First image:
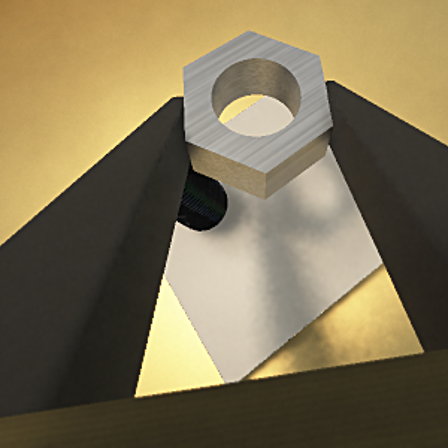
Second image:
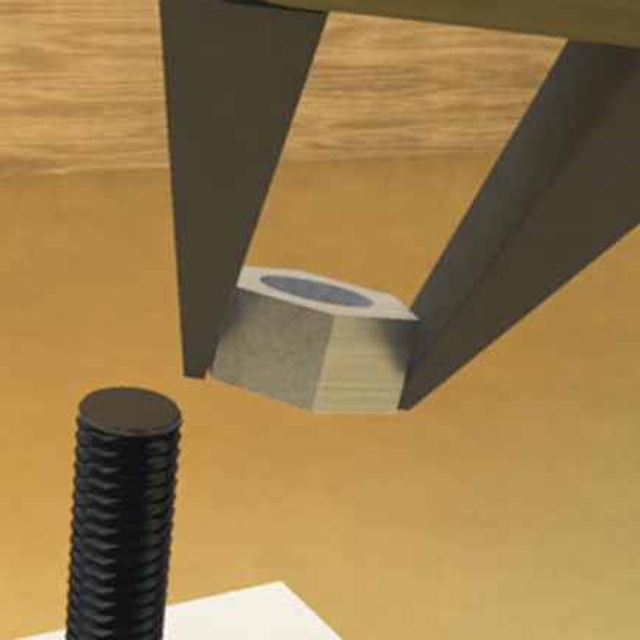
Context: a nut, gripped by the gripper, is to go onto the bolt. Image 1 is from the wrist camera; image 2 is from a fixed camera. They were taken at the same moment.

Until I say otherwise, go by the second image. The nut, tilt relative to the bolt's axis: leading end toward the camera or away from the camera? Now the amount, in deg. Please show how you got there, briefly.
If it were straight, the nut would be seen about 67° from end-on
It's seen about 75° from end-on
Its back end leans 75 - 67 = 8° away from the camera, so its leading end points toward the camera
Final answer: toward, 8 deg

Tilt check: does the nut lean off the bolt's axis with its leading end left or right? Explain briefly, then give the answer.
Leading end at (294, 380)
20 mm back along its center line: (315, 292)
If it were straight, that would be at (304, 294)
The difference has a component of 11.4 px right
At about 4.88 px/mm, that's 11.4 / 4.88 = 2.3 mm
Its back end leans asin(2.3 / 20) = 7° that way, so its leading end points left
Final answer: left
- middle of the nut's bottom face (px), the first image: (256, 129)
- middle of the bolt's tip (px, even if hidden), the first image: (150, 160)
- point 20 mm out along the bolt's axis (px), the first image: (127, 142)
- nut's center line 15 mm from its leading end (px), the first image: (256, 105)
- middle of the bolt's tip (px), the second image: (129, 406)
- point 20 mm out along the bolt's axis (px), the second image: (135, 323)
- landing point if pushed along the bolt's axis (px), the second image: (289, 414)
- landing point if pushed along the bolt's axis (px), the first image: (259, 137)

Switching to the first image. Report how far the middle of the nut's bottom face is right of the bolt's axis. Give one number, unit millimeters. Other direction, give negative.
+34.4
